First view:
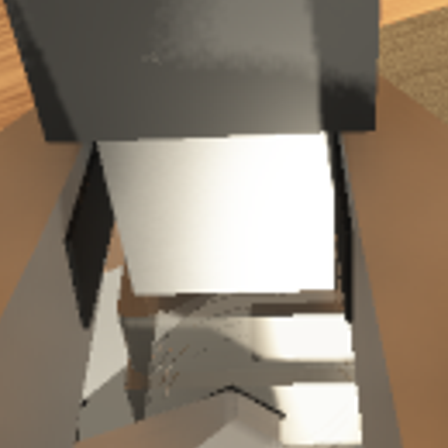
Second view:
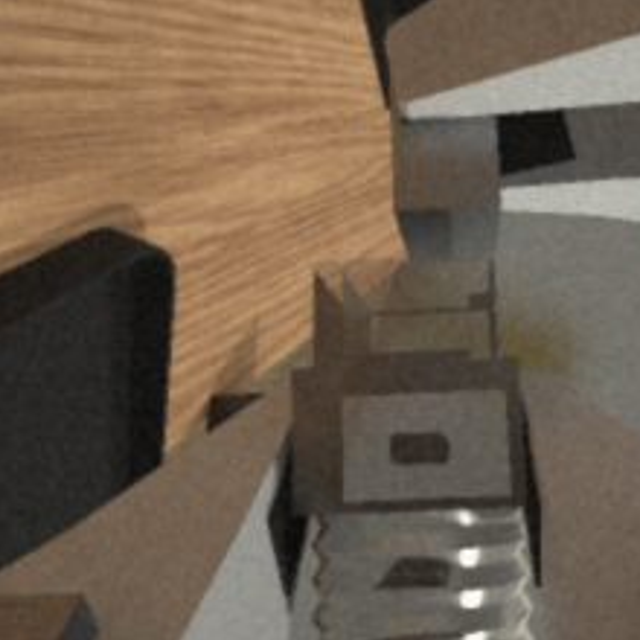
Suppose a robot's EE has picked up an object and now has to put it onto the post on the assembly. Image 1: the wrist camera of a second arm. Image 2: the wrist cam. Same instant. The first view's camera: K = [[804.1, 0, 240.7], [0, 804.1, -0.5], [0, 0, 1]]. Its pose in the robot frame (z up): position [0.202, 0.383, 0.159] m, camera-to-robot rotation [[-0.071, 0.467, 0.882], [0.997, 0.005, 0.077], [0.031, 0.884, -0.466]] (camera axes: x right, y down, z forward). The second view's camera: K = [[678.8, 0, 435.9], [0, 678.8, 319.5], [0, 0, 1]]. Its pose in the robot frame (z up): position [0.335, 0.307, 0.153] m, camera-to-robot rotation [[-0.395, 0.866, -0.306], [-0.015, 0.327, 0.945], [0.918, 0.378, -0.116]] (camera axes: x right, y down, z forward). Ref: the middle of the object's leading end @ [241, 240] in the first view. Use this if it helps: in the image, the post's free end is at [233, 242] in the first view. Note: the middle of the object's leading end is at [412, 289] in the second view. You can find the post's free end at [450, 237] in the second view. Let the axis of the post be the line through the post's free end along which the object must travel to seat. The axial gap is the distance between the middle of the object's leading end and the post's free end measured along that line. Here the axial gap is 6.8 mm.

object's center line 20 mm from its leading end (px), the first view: [250, 328]
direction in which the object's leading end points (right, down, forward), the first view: [-0.07, -0.80, -0.60]
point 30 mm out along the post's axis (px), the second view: [461, 466]
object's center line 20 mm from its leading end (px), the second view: [417, 442]
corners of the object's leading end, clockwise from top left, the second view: [309, 260], [494, 250], [487, 311], [353, 317]
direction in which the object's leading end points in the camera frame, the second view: [-0.04, -0.98, 0.21]
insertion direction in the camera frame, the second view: [-0.04, -0.98, 0.22]
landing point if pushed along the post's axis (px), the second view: [410, 240]
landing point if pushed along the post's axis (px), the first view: [237, 205]
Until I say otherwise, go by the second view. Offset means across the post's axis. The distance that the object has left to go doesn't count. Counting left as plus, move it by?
-5 mm
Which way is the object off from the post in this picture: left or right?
left
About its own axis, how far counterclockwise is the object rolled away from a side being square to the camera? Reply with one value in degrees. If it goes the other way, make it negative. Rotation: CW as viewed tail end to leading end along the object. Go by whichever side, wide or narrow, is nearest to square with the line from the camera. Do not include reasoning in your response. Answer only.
4
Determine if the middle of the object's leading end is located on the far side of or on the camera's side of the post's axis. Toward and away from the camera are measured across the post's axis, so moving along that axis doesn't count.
far side
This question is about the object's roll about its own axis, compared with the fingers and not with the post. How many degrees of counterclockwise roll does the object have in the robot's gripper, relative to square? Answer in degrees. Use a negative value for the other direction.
0
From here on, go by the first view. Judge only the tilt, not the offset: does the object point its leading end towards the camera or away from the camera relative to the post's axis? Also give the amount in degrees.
0°
